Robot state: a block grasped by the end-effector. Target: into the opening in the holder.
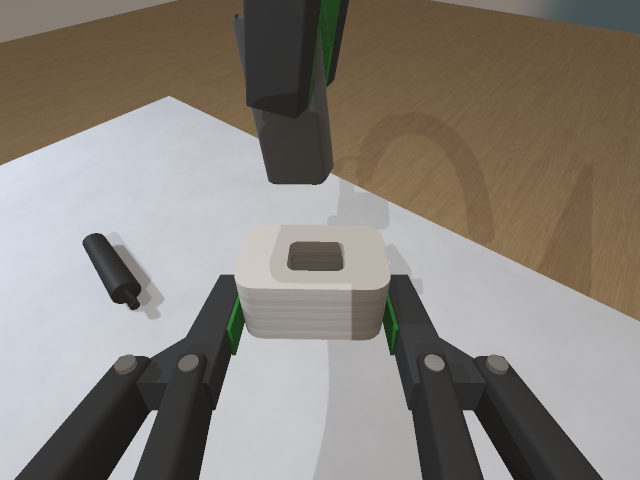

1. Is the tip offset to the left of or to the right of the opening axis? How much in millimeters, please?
3.6 mm left
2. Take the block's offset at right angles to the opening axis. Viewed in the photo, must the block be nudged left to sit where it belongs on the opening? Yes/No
No
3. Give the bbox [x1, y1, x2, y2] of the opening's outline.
[285, 241, 345, 271]
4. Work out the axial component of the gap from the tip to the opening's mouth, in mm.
23.5
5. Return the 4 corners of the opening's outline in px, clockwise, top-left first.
(290, 241), (343, 242), (345, 271), (285, 270)
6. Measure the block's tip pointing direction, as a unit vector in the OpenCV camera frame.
[0.12, 0.81, 0.57]
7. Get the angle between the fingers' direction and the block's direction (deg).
17.5
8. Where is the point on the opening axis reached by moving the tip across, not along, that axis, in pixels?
(315, 188)
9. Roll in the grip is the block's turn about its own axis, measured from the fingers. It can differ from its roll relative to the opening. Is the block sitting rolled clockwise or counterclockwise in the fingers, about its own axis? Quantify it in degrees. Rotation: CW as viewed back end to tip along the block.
0.6° counterclockwise
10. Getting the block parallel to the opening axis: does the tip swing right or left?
left
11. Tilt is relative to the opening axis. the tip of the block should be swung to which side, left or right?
left
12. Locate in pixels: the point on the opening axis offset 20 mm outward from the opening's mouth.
(315, 200)
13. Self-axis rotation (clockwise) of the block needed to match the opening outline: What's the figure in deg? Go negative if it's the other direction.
-14.3
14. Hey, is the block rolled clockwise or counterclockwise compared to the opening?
clockwise
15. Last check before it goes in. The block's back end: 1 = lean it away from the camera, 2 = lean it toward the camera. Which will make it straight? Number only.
2
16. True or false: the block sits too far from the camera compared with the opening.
True
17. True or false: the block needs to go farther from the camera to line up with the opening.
False
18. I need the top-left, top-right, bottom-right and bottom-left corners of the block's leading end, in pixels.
(284, 167), (332, 167), (322, 184), (270, 184)
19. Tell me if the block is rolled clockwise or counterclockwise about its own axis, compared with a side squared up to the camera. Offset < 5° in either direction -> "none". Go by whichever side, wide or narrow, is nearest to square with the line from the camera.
clockwise
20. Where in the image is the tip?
(301, 175)
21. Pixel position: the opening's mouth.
(316, 255)
